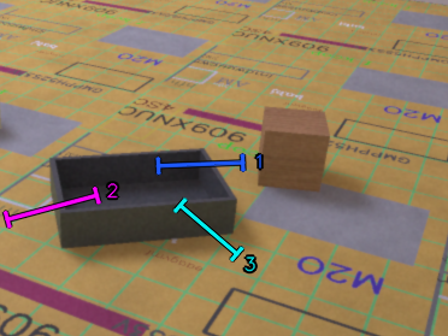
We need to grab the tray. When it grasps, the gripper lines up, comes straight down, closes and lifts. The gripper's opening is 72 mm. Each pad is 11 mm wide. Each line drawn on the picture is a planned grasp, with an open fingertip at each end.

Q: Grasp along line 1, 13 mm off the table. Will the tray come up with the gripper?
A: No
